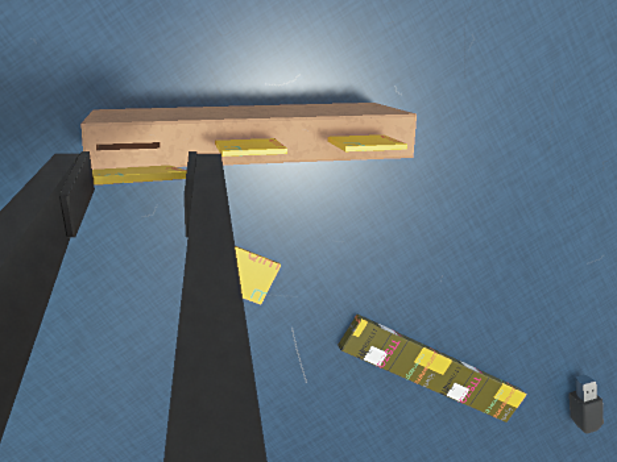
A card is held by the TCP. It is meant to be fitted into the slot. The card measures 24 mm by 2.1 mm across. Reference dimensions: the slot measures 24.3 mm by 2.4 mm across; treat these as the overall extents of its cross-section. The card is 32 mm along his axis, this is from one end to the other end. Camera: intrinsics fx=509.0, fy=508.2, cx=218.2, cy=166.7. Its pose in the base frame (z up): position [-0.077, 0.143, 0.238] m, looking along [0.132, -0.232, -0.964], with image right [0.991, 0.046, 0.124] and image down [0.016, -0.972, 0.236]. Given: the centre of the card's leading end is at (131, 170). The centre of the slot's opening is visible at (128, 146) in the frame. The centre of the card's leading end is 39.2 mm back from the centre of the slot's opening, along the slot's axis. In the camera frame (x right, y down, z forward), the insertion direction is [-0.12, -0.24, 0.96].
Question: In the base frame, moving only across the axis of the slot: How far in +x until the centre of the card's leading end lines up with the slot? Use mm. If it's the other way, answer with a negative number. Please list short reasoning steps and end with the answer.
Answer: Move right ≈ -2.6 mm, along [1.00, 0.05, 0.00]
Move down in the image ≈ 0.1 mm, along [0.05, -1.00, 0.00]
x: -2.6 × 1.0 + 0.1 × 0.05 = -2.6 mm
Answer: -2.6
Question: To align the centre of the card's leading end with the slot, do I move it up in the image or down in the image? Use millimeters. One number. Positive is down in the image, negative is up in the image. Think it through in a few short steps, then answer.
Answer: Leading end at (131, 170), slot at (128, 146)
Gap along the axis ≈ 39.2 mm
Pushed straight in, it lands at (135, 146)
Its miss has a component of 0.2 px up in the image
Scale that way ≈ 2.54 px/mm
Offset = 0.2 / 2.54 = 0.1 mm
Answer: +0.1
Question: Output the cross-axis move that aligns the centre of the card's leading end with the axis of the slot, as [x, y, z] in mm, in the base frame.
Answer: [-2.6, -0.2, 0.0]
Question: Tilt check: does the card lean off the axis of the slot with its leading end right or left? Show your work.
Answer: Leading end at (131, 170)
30 mm back along its center line: (141, 177)
If it were straight, that would be at (126, 199)
The difference has a component of 16.3 px right
At about 3.97 px/mm, that's 16.3 / 3.97 = 4.1 mm
Its rear end leans asin(4.1 / 30) = 8° that way, so its leading end points left
Answer: Left
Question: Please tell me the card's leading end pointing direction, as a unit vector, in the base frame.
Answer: [-0.13, -0.19, -0.97]
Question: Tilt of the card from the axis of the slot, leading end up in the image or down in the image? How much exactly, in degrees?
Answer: 10° down
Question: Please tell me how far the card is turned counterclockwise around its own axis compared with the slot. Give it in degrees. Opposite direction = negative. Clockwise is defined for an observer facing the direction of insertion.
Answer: 0
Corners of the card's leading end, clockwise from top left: (91, 169), (168, 164), (169, 171), (91, 176)
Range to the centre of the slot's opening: 19.9 cm
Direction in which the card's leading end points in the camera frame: [-0.26, -0.05, 0.97]
